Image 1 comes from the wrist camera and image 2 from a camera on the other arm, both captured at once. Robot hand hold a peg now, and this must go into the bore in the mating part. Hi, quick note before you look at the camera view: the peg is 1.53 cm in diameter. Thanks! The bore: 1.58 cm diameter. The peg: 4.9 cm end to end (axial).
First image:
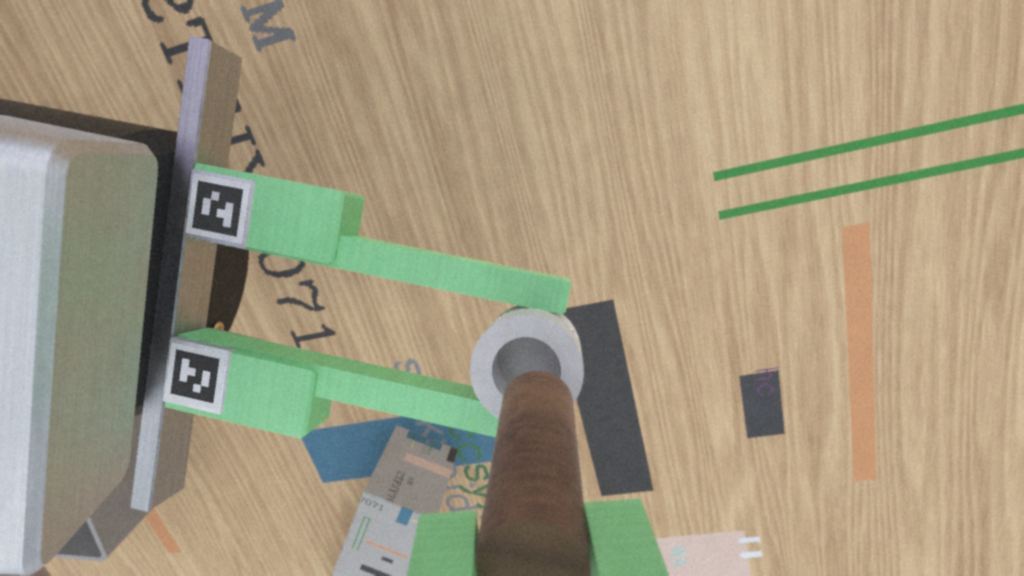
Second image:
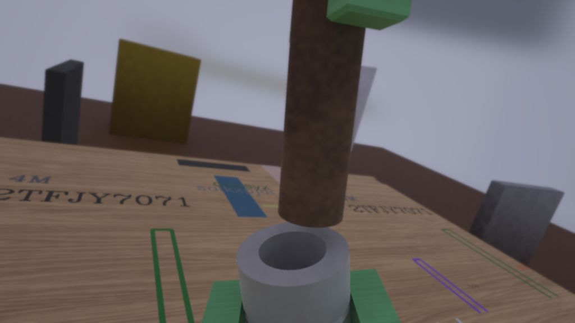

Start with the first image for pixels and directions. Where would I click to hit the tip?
(537, 403)

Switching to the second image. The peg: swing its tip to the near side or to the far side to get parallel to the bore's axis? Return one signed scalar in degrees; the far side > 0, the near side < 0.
+4

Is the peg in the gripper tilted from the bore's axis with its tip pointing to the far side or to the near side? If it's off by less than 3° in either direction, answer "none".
Near side

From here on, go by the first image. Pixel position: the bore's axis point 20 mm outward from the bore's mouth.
(519, 396)

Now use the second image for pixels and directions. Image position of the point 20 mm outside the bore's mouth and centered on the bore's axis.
(286, 166)

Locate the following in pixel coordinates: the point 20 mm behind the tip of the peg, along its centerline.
(318, 129)

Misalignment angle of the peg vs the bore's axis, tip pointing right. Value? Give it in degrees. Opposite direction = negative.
-8

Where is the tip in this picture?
(310, 213)

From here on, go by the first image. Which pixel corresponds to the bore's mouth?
(526, 371)

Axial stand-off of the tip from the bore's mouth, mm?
6.6 mm

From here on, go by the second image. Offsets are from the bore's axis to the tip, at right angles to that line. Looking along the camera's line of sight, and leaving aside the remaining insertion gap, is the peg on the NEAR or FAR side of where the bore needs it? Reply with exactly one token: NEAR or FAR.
FAR

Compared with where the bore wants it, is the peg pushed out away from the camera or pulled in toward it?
Pushed out

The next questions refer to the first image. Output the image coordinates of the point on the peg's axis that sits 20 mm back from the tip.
(535, 452)

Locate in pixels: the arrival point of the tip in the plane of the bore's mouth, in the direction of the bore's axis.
(539, 395)

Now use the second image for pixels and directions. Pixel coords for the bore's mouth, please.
(292, 248)

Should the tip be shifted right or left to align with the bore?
Left

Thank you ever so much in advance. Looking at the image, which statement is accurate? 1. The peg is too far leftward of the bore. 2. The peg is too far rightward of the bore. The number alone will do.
2

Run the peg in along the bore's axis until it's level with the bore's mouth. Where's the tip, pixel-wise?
(311, 238)
